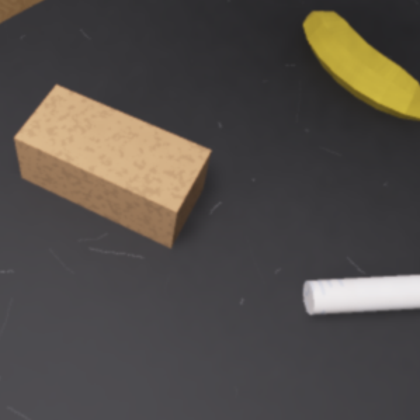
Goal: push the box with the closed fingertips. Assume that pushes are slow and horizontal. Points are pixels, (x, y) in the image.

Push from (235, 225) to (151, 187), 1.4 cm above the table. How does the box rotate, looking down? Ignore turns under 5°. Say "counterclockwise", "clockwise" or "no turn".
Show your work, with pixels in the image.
In the image, it goes mostly left.
The center of mass is at (112, 164). Projected to the push's height, it's at (112, 169).
The push's line passes through the center of mass.
Pushing left, through the center of mass, slides it with almost no turn.
Answer: no turn
